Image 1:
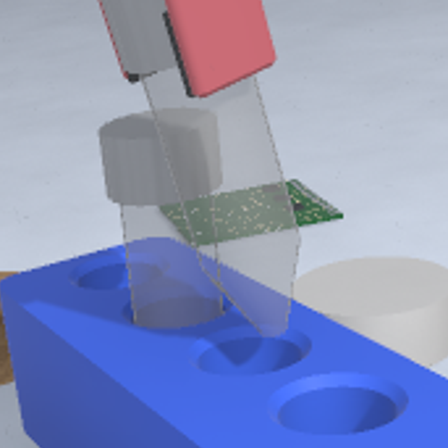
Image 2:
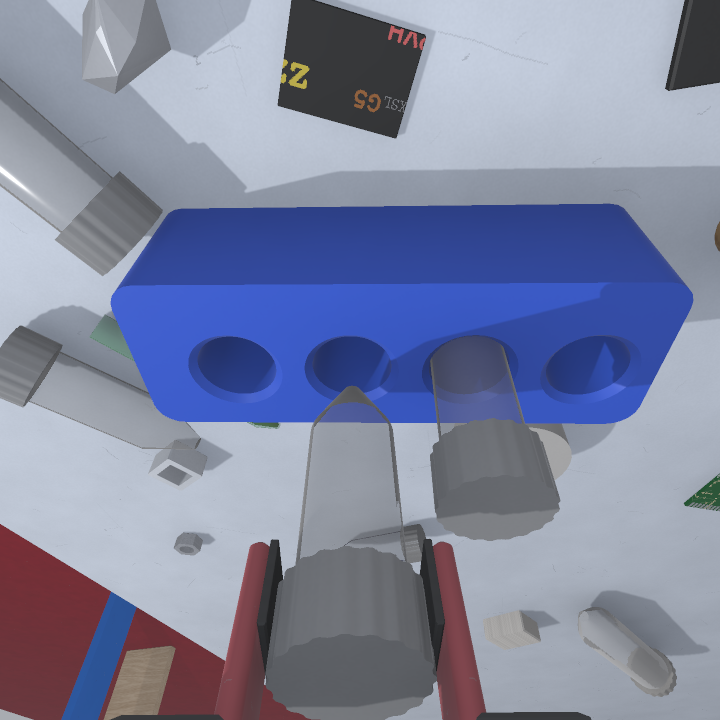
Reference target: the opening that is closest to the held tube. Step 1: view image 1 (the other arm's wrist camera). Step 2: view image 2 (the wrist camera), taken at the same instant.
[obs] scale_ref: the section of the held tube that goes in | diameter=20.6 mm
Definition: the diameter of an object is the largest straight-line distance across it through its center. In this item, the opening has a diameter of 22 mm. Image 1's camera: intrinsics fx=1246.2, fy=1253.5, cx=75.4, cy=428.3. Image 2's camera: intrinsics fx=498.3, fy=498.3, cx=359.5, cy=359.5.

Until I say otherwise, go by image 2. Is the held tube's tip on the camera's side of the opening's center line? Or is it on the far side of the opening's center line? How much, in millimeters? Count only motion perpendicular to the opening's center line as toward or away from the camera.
Far side, 6 mm

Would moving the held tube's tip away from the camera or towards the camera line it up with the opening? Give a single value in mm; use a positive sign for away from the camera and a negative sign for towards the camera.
-6

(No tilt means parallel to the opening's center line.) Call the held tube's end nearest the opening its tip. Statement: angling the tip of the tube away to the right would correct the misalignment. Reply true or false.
true

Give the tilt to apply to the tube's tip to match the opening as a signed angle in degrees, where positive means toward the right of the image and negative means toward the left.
+2°

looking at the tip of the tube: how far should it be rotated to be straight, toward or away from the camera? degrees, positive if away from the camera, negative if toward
-11°

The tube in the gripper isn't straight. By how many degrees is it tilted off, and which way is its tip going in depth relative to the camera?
11°, tip away from the camera
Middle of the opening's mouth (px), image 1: [248, 349]
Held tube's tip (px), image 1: [274, 331]
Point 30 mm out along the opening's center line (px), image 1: [236, 209]
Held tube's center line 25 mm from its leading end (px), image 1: [241, 223]
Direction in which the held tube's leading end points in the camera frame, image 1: [0.33, 0.83, 0.45]
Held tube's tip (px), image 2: [352, 393]
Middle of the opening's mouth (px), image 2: [351, 371]
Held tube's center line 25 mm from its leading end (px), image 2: [351, 453]
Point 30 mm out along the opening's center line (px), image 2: [346, 461]
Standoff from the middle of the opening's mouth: 2 mm
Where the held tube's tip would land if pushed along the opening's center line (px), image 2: [352, 387]
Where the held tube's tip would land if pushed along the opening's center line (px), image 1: [275, 340]

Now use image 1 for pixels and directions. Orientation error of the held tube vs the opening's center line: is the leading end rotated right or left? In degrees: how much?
Right, 11°
